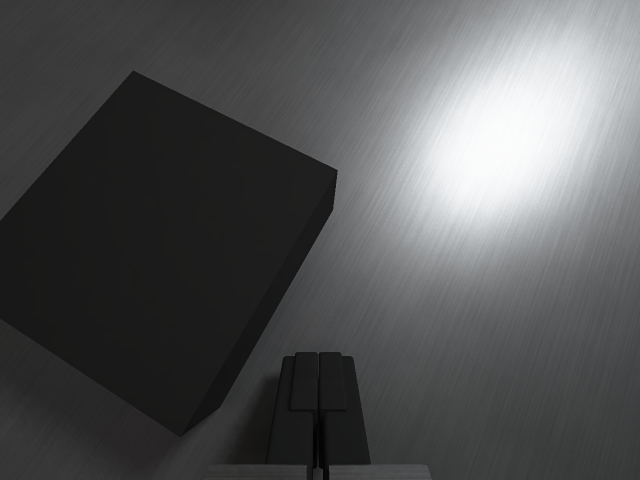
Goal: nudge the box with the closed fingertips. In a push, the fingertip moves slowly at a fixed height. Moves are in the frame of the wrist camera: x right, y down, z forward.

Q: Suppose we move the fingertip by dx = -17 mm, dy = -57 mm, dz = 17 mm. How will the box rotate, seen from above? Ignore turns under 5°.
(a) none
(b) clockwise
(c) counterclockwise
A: c

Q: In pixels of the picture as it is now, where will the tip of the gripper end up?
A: [276, 218]

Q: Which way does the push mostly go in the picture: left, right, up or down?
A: up

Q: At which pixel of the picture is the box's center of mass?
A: [176, 239]

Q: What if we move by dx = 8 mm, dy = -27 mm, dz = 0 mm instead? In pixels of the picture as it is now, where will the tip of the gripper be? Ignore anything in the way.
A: [340, 300]
